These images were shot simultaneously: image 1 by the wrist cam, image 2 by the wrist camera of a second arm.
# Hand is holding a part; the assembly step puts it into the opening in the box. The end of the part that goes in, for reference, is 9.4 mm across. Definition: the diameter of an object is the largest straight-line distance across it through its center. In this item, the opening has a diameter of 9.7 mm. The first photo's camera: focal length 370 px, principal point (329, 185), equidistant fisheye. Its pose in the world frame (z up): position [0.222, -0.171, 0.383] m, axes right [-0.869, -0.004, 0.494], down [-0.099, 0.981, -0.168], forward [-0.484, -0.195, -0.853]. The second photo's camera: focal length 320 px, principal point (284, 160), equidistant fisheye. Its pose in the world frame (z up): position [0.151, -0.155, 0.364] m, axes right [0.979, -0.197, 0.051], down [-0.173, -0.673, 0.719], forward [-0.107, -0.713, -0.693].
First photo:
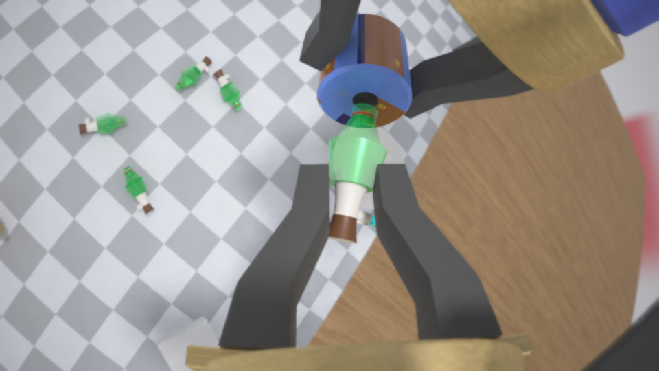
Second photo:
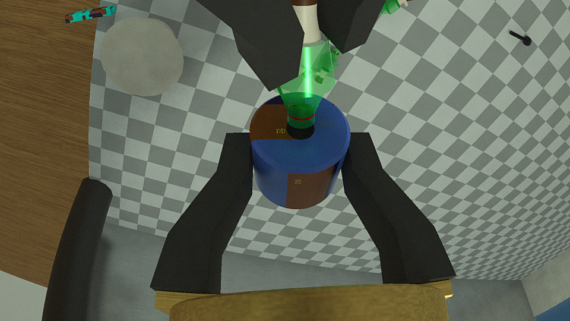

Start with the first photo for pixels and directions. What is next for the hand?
Tilt the part's rear end 8.6° to the right and 15.2° toward the viewer, pivoting on its leading end. Then push it straight in.
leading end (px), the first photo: (365, 108)
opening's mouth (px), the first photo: (365, 101)
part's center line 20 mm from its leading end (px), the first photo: (356, 158)
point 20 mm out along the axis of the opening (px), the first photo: (364, 143)
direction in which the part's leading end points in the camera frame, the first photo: [0.20, -0.96, 0.22]
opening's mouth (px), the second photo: (300, 128)
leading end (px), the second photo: (301, 121)
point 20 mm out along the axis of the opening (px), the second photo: (304, 89)
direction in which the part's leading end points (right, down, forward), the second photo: [0.02, 0.74, 0.67]
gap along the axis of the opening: 4.0 mm
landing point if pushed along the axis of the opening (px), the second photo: (300, 127)
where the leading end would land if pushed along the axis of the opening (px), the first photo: (365, 101)
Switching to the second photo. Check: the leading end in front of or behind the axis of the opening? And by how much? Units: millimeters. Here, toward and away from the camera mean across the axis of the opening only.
0.0 mm
